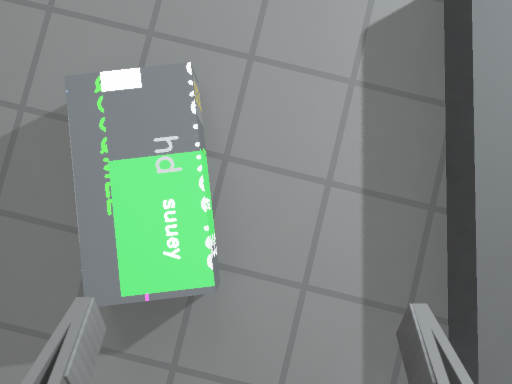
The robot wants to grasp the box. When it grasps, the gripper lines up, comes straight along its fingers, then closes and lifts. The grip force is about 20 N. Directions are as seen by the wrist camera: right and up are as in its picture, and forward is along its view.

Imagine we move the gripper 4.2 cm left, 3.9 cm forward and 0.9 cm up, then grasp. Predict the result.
It's held firmly, and lifts cleanly.

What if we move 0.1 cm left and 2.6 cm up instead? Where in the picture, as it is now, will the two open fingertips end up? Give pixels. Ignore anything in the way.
(98, 215) and (399, 221)

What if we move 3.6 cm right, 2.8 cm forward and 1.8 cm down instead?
(239, 343) and (481, 348)
